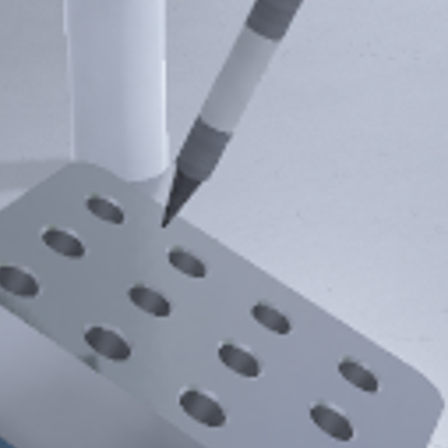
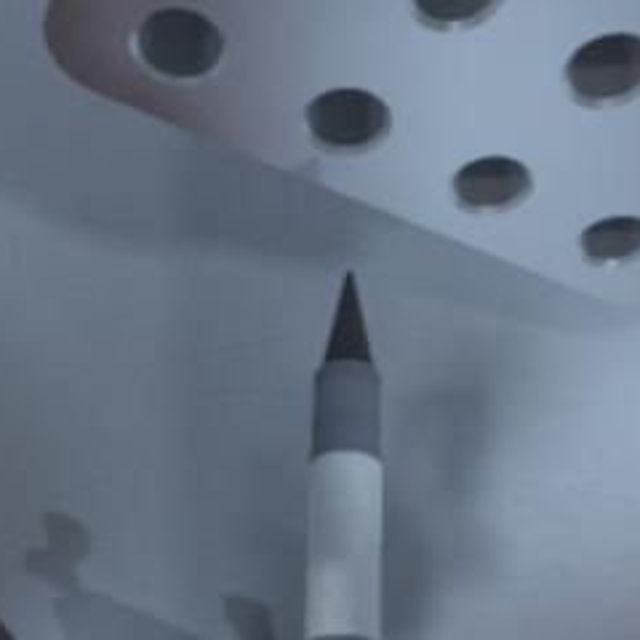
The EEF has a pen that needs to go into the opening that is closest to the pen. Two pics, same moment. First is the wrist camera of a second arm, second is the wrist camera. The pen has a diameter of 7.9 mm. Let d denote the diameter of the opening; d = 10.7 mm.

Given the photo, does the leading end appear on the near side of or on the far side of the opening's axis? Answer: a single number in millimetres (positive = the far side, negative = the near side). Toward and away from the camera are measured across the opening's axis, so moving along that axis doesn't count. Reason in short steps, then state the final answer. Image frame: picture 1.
Picture 1: leading end at (162, 227), opening at (109, 341)
Picture 2: leading end at (349, 272), opening at (346, 123)
Let g be the gap along the axis, d the offset away from picture 1's camera, and s the offset to the right in picture 1
s ≈ -1.7 mm
In picture 1 it looks 26.2 mm out along the axis: 0.84 g + 0.55 d = 26.2
In picture 2 it looks 17.0 mm out along the axis: 0.72 g - 0.64 d + 0.27 s = 17.0
Solving: g = 28.2 mm, d = 4.5 mm
Answer: 4.5
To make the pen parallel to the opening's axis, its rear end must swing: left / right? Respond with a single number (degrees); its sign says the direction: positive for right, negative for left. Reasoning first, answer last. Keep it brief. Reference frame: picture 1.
Leading end at (162, 227)
50 mm back along its center line: (269, 19)
If it were straight, that would be at (274, 21)
The difference has a component of 5.9 px left
At about 5.29 px/mm, that's 5.9 / 5.29 = 1.1 mm
Its rear end leans asin(1.1 / 50) = 1° that way, so its leading end points right
Answer: 1
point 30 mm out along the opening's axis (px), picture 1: (168, 233)
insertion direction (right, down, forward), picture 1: [-0.37, 0.77, 0.51]
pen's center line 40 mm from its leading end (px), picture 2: (343, 577)
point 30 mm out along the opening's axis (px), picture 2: (348, 307)
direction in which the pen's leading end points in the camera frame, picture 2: [0.02, -0.92, 0.39]
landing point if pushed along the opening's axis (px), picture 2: (347, 96)
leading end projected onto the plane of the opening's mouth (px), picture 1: (108, 327)
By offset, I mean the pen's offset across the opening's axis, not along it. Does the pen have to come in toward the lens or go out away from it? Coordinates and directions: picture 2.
out
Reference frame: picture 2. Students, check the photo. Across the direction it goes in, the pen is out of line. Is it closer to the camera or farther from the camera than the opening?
Closer
